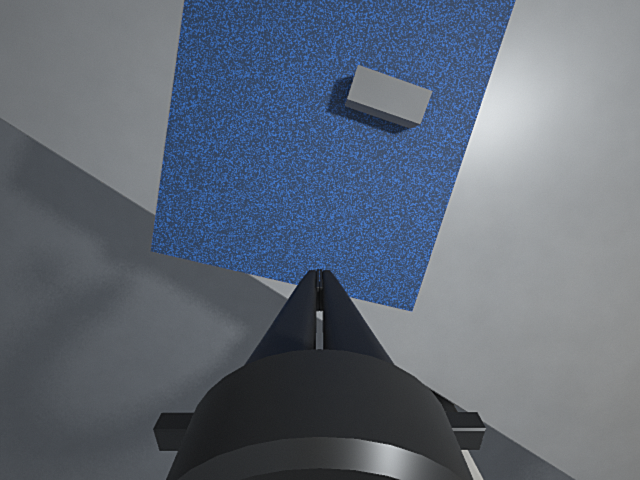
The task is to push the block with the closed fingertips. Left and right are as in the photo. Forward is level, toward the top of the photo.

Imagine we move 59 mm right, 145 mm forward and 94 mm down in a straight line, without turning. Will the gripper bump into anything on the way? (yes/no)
no
